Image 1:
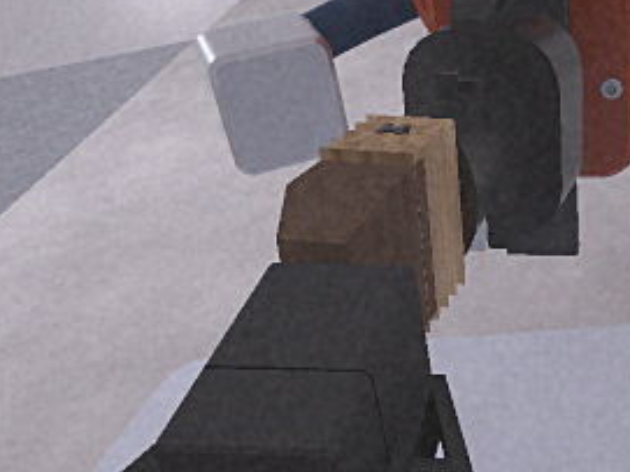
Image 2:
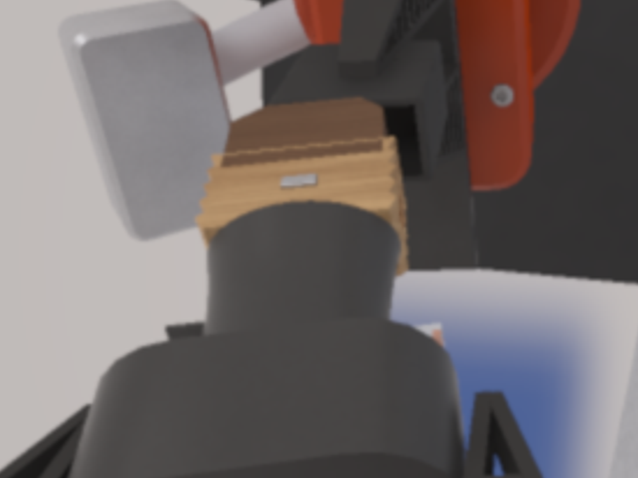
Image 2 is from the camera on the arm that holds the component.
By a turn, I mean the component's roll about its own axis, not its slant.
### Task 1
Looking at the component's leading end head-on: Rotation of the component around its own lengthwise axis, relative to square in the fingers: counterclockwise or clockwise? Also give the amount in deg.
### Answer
counterclockwise, 1 deg
